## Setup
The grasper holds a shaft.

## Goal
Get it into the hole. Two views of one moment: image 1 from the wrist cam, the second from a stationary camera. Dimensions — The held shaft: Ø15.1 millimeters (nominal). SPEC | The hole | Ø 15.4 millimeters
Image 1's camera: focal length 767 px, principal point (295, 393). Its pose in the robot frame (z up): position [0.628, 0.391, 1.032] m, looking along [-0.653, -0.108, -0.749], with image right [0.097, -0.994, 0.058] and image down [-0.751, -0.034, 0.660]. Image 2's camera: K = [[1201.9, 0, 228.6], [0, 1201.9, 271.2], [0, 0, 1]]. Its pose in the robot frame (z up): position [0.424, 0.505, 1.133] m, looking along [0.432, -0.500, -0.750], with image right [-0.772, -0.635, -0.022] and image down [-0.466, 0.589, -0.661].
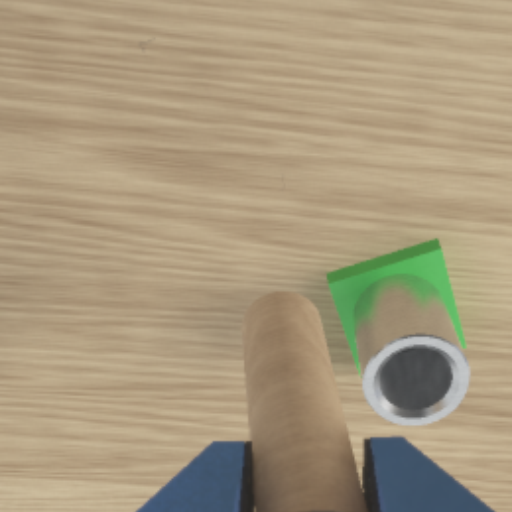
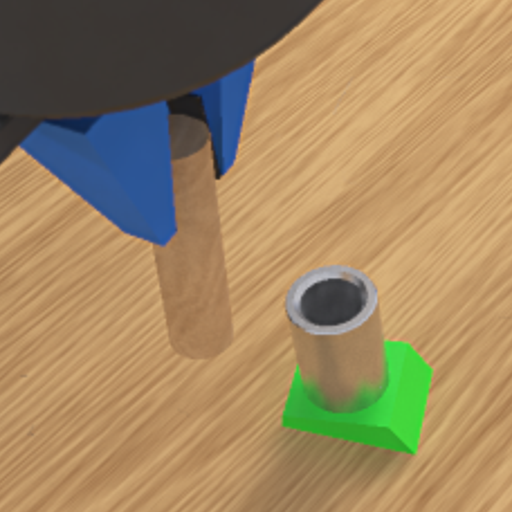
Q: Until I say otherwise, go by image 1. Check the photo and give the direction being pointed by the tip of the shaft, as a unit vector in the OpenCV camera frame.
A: [-0.09, -0.58, 0.81]
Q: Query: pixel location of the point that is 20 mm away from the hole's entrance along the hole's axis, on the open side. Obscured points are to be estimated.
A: (431, 438)
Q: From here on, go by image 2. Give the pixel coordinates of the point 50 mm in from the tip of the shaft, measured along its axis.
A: (176, 166)
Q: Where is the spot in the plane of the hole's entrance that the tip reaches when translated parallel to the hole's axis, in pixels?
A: (208, 356)
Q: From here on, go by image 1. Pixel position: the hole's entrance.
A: (416, 382)
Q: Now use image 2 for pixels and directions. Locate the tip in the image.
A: (201, 335)
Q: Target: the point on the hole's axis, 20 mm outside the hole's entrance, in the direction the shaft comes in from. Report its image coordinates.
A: (319, 239)
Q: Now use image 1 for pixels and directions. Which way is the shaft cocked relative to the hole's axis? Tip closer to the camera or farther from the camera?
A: Closer
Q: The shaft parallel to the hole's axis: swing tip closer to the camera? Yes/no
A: No
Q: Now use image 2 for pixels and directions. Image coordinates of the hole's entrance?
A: (330, 298)
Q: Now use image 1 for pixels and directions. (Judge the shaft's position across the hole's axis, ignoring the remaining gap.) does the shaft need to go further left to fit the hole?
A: no
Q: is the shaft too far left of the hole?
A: yes
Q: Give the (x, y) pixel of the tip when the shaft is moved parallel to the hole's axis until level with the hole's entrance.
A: (281, 309)
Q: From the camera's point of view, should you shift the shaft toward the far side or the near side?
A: The far side
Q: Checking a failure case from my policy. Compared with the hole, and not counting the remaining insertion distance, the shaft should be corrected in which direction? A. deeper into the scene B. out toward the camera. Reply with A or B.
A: A
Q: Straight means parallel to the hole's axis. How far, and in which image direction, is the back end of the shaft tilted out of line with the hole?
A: 4.7° to the right
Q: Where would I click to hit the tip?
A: (281, 326)
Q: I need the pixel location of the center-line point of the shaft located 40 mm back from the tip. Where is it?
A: (303, 464)
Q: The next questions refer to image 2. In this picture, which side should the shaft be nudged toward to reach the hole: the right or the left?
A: It should be nudged toward the right.
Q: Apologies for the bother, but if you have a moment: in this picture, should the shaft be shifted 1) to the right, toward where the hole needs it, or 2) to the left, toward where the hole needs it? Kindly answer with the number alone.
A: 1
